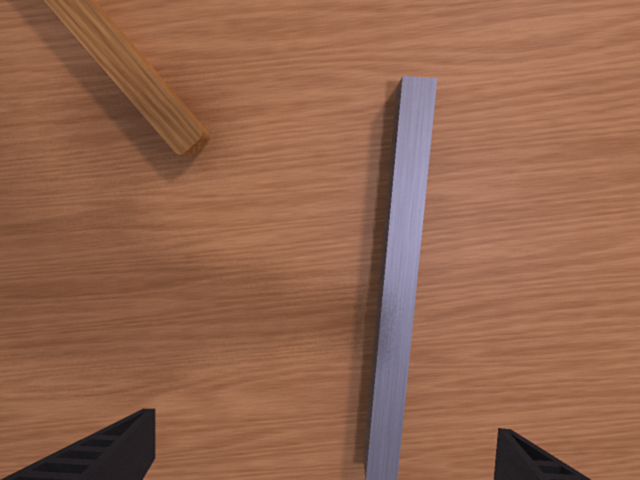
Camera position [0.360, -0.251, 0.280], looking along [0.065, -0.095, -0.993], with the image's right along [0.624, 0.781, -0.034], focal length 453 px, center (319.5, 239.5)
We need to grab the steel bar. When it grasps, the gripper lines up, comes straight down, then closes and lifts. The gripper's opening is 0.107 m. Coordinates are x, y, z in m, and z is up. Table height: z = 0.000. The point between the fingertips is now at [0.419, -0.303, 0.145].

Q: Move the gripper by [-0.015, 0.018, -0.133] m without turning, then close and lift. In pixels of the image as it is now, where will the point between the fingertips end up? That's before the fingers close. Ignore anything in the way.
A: [337, 283]

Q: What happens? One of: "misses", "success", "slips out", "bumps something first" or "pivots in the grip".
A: success
